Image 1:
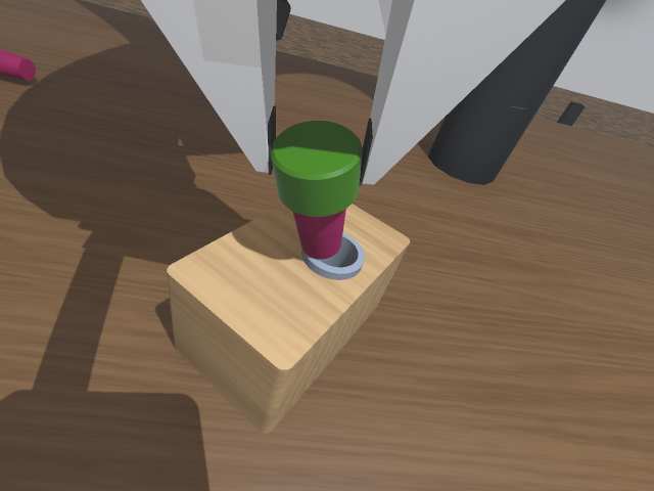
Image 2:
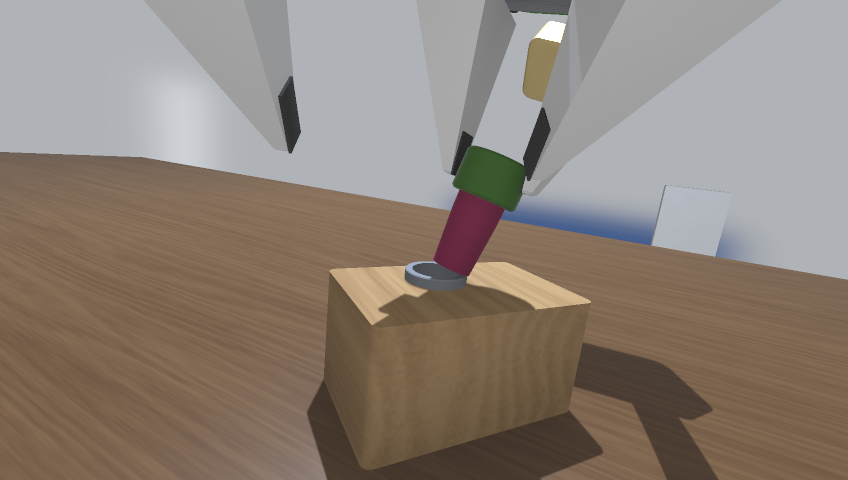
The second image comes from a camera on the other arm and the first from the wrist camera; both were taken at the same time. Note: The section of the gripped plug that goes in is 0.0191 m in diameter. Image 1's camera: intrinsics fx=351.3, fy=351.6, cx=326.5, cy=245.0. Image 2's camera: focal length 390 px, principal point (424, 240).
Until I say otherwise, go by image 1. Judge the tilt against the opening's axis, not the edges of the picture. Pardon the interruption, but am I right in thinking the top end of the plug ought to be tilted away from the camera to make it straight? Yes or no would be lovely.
Yes
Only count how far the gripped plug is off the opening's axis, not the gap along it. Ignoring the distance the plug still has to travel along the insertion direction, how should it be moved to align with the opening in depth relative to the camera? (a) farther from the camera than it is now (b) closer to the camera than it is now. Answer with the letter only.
a
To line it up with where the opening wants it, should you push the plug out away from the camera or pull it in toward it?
Push out
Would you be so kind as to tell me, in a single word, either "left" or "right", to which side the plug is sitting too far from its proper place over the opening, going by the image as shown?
left
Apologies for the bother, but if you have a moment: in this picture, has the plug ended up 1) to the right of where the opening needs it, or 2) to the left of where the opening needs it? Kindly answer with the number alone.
2
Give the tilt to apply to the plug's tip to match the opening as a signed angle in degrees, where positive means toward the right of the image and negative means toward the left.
-11.2°
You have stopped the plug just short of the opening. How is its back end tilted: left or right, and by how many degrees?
Left, 11.2°
